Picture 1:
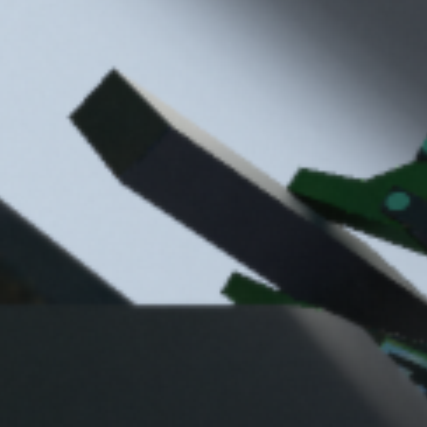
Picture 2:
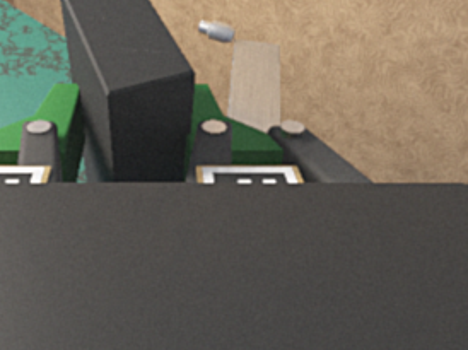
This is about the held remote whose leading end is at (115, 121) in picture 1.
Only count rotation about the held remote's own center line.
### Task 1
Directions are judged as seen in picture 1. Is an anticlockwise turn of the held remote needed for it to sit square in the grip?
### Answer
yes
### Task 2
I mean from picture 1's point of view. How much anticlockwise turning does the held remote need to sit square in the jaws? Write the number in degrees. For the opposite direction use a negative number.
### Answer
20
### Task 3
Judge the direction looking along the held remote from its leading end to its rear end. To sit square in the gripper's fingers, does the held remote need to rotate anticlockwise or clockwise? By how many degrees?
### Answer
anticlockwise, 20°
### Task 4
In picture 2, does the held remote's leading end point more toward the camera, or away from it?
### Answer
away
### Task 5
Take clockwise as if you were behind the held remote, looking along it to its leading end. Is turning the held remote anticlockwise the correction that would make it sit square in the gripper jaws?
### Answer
no
